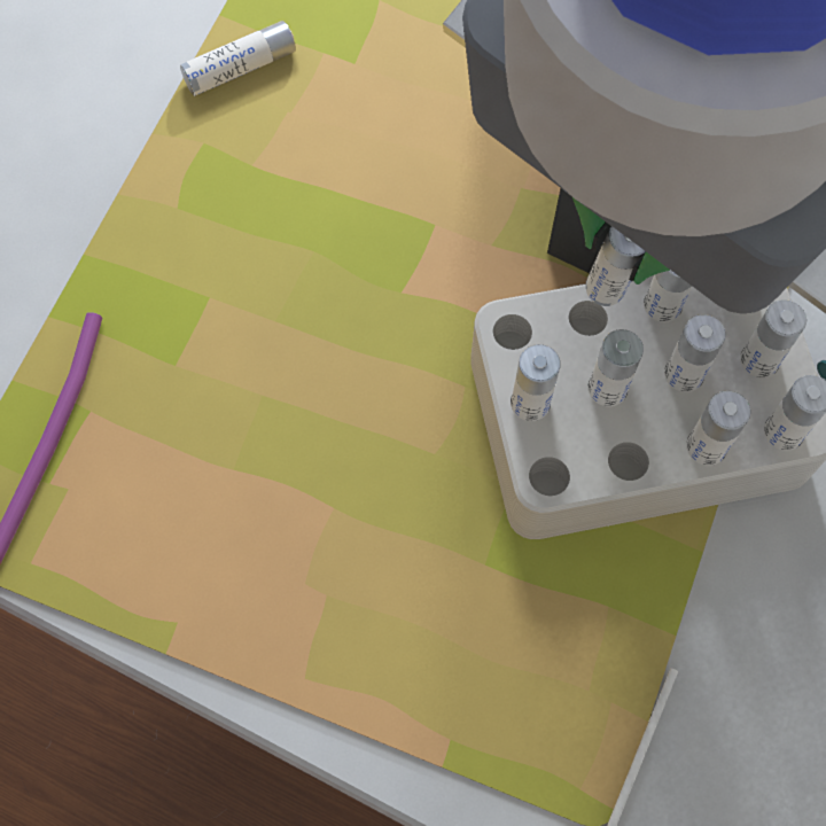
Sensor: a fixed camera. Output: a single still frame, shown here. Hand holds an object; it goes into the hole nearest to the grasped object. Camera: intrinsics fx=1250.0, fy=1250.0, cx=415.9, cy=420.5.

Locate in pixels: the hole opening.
(588, 318)
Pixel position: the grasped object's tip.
(605, 287)
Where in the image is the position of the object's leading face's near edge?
(599, 305)
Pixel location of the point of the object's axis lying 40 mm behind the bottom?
(625, 246)
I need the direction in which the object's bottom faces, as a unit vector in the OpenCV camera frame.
[-0.02, 0.23, 0.97]
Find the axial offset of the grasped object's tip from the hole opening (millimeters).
26.8 mm
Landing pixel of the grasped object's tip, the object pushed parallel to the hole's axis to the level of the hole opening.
(595, 321)
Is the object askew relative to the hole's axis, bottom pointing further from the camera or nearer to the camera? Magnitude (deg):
Further, 8°
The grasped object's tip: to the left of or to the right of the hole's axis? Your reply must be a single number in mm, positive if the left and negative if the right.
-2.8
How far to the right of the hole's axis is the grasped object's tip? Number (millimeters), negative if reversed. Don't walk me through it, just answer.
2.8
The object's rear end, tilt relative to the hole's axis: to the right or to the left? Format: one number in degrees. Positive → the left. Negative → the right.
-3
